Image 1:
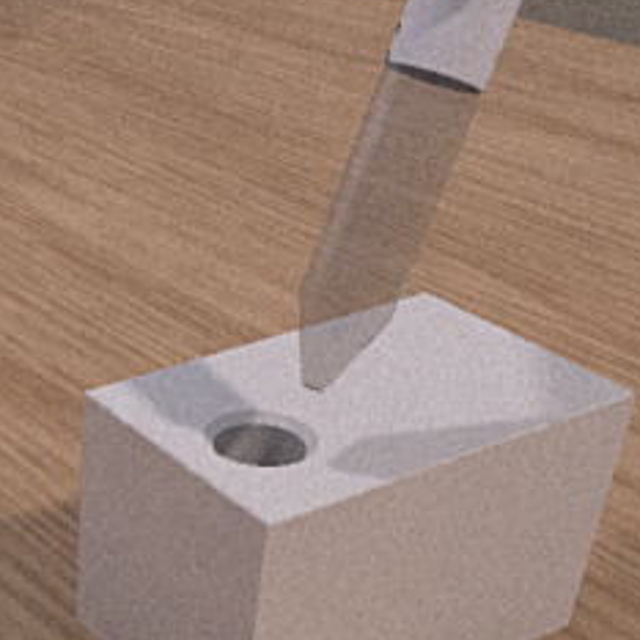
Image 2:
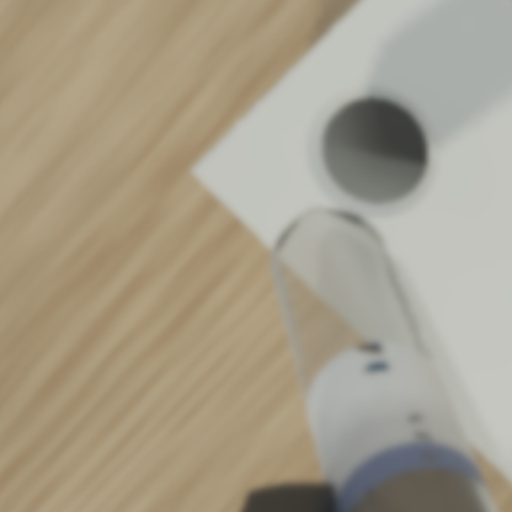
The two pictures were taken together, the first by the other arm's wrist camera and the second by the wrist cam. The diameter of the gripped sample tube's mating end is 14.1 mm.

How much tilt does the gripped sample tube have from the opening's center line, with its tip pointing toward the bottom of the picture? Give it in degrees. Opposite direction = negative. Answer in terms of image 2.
-14
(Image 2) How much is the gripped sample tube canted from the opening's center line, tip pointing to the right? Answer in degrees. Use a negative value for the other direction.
-20
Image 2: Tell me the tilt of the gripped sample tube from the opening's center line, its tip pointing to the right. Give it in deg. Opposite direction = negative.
-20
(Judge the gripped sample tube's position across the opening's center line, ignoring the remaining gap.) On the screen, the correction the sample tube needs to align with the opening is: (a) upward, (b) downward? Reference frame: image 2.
(a) upward
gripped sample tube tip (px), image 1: (311,388)
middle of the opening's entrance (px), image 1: (260,437)
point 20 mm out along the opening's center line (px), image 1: (274,320)
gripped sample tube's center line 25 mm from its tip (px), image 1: (377,222)
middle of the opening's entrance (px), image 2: (372,153)
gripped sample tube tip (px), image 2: (315,218)
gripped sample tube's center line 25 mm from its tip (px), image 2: (346,309)
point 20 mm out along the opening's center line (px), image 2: (338,178)
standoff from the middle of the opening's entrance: 12 mm
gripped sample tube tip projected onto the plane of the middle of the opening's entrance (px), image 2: (337,200)
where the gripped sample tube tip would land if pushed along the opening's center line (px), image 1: (302,458)
